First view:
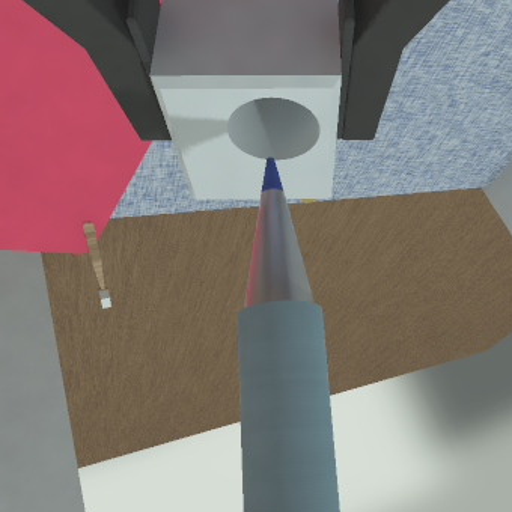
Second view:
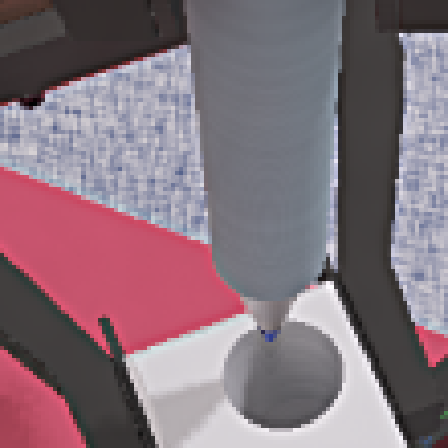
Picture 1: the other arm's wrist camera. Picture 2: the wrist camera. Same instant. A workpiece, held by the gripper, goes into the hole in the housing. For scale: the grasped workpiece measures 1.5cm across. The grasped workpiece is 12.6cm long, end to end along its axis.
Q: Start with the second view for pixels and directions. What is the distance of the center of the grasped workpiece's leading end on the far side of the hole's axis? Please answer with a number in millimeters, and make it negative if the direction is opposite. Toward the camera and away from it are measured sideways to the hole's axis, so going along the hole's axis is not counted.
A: 2.2

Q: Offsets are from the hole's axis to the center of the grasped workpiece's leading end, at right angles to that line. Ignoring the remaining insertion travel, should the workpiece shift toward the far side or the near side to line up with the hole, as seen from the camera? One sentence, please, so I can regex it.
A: It should shift toward the near side.

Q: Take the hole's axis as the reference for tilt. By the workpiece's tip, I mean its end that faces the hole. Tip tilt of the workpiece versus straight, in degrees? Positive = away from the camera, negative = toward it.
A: +5.7°

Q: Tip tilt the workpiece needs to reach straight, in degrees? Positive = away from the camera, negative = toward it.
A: -5.7°

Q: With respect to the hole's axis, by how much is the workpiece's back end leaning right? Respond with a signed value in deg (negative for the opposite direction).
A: 4.7
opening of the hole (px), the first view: [273, 131]
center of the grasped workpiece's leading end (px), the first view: [270, 159]
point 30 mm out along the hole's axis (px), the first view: [271, 261]
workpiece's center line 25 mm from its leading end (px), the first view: [277, 280]
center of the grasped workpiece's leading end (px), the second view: [269, 337]
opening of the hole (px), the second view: [283, 373]
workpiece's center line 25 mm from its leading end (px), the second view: [268, 268]
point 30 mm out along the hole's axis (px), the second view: [262, 282]
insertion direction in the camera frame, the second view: [-0.03, 0.40, 0.92]
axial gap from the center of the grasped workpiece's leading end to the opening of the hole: 8.9 mm
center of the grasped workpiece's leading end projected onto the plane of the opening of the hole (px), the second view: [275, 362]
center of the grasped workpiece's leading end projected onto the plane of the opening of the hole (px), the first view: [271, 123]

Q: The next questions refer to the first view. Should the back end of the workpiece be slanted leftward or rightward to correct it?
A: It should be slanted leftward.

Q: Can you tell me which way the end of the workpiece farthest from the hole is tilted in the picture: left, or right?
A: Right

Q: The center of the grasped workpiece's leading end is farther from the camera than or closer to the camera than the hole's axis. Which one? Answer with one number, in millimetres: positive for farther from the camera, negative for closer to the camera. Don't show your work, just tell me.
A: -2.3

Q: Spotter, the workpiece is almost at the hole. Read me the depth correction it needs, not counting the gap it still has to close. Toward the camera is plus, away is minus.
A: -2.3 mm
